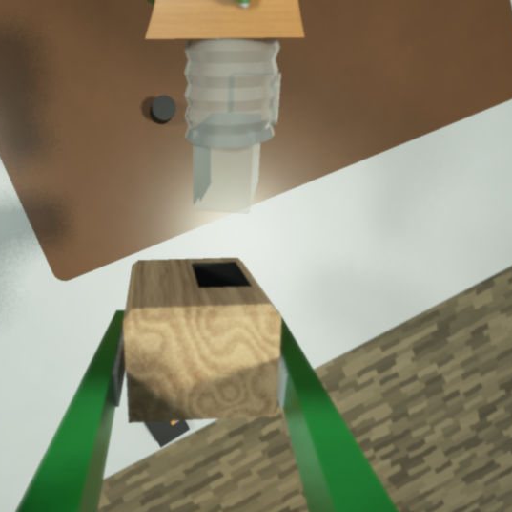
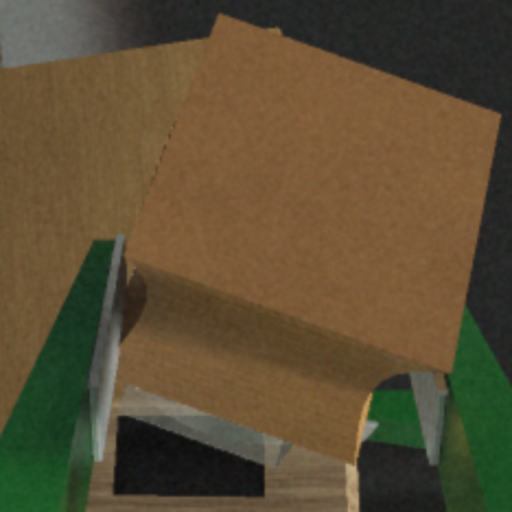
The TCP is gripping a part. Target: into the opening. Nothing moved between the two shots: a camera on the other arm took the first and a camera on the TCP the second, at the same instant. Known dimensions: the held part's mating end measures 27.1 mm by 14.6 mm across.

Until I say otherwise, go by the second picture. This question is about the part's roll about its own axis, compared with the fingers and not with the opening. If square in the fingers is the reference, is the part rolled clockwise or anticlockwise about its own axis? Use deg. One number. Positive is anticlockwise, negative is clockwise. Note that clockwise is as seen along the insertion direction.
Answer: -16
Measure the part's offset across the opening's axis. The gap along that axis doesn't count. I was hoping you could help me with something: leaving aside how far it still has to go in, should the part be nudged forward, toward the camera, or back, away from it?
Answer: forward
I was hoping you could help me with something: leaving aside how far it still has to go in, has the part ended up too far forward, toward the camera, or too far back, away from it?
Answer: back
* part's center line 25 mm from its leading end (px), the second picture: [237, 346]
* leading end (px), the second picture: [207, 401]
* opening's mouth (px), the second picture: [189, 455]
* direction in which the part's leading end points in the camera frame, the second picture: [-0.18, 0.51, 0.84]
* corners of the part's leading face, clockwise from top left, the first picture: [211, 183], [256, 185], [248, 213], [195, 210]
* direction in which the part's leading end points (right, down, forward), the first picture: [0.01, 0.89, 0.45]
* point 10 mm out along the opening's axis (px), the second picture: [187, 438]
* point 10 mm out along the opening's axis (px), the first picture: [219, 241]
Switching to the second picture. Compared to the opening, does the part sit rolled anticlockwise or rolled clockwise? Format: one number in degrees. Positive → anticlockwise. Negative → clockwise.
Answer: -16
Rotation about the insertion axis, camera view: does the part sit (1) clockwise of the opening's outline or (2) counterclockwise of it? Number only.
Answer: 1
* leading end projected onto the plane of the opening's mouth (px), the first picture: [227, 276]
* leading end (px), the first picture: [228, 197]
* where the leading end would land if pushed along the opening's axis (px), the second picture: [209, 445]
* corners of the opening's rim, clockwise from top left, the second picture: [117, 415], [263, 416], [264, 497], [112, 495]
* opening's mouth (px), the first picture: [218, 273]
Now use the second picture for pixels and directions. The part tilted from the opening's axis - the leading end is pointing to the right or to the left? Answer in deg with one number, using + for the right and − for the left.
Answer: -11
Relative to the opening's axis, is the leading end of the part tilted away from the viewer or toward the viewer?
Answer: away
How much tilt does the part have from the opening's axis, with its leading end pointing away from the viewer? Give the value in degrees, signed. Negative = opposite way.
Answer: 2
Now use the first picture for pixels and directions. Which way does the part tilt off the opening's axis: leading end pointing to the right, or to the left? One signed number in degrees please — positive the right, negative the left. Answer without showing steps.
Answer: -1
